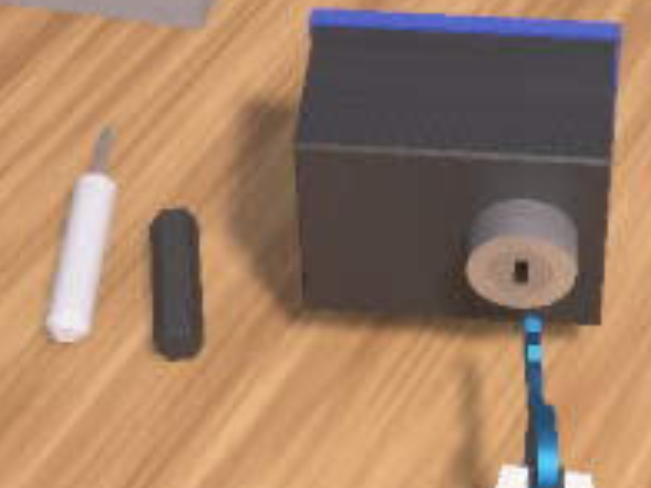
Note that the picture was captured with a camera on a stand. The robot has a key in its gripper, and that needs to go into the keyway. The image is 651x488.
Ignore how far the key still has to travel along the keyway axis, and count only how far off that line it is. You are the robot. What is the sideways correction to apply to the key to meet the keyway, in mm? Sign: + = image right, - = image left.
-2.3 mm

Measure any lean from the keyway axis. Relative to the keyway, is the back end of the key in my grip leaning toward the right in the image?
Yes

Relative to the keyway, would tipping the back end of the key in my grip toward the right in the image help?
No
